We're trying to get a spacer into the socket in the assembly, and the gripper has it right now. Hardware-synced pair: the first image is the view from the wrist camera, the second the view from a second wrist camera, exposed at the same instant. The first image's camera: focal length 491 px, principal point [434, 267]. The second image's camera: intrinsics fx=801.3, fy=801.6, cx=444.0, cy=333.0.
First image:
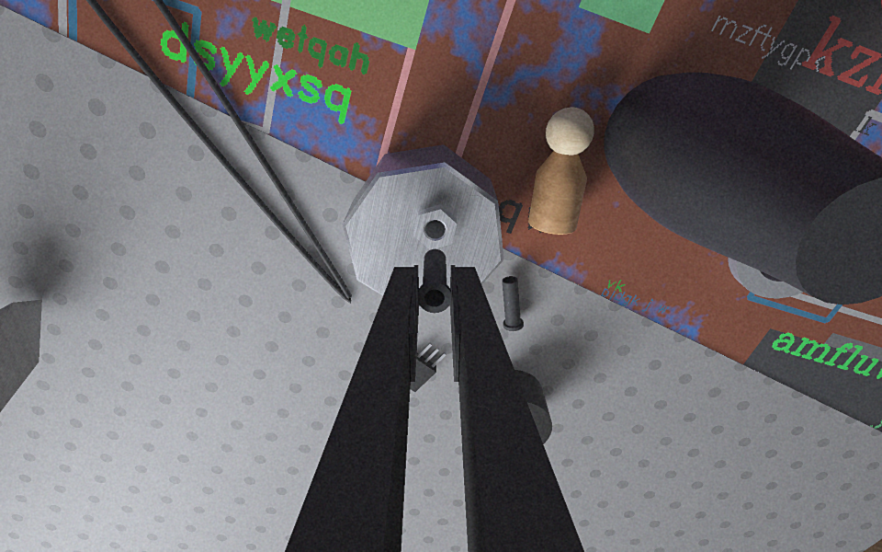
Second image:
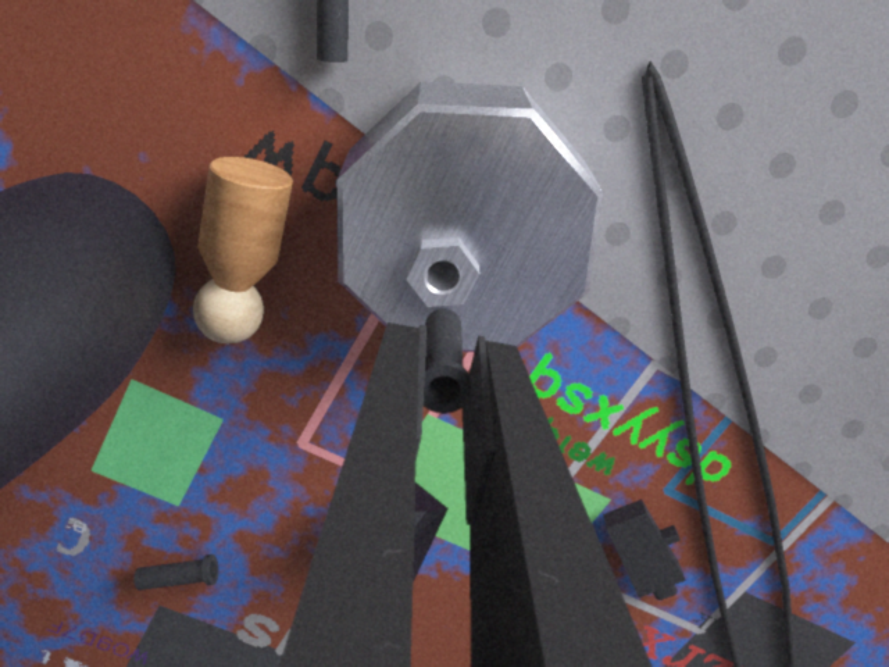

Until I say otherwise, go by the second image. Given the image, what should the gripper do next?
It's lined up and straight, so push it straight in.
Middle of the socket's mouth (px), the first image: [435, 230]
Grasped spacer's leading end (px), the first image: [435, 259]
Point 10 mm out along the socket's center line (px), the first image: [435, 240]
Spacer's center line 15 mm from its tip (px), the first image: [434, 278]
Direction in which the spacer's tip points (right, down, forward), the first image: [0.01, -0.45, 0.89]
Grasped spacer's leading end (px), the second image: [443, 324]
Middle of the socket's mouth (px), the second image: [443, 276]
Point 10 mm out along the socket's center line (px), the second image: [443, 293]
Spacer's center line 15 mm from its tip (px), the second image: [443, 357]
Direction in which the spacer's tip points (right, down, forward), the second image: [-0.01, -0.46, 0.89]
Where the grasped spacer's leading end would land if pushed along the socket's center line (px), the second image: [443, 276]
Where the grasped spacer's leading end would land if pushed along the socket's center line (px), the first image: [435, 230]
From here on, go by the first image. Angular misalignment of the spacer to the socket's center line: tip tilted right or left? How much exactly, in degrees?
0°
